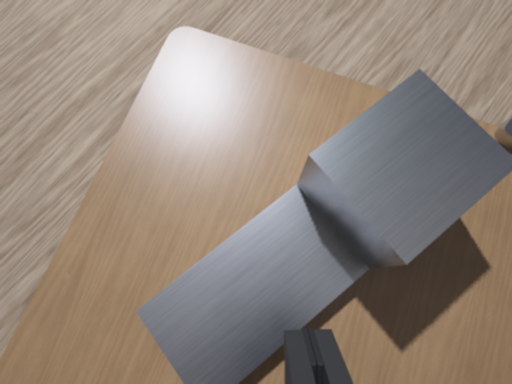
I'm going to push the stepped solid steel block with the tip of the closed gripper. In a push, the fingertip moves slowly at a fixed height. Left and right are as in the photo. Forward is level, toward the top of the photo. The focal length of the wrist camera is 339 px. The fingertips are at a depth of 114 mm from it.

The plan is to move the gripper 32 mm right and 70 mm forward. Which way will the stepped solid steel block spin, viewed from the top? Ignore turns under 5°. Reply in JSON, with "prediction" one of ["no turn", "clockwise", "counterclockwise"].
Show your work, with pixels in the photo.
The push goes from (307, 353) to (383, 157).
In the photo, it goes mostly up.
The center of mass is at (355, 206). Projected to the push's height, it's at (373, 192).
The push's line passes through the center of mass.
Pushing up, through the center of mass, slides it with almost no turn.
Answer: {"prediction": "no turn"}

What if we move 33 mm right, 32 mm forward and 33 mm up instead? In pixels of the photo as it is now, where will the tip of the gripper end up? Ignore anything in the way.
(443, 247)

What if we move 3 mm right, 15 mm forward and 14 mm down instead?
(307, 303)
